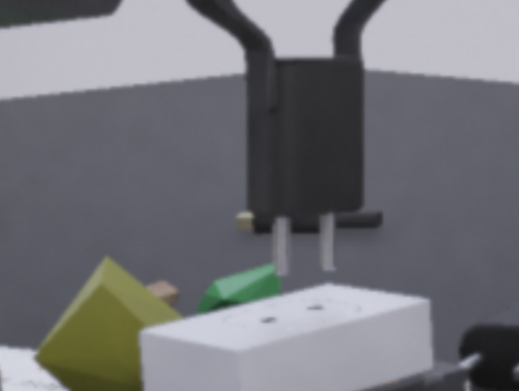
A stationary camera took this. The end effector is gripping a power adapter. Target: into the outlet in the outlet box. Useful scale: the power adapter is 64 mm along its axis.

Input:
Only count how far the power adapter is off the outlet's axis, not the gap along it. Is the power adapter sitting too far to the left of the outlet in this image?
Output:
No
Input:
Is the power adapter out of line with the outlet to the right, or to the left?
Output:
right
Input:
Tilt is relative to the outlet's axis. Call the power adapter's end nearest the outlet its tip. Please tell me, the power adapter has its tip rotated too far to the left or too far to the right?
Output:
Too far to the left.
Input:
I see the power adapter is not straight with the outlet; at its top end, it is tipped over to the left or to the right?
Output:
It is tipped to the right.
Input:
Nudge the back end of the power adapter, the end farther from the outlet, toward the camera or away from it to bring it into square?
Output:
Toward the camera
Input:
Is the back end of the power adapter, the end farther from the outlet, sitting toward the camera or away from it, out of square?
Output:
Away from it
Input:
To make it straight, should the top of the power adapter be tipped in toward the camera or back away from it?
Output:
It should be tipped 3 degrees in toward the camera.
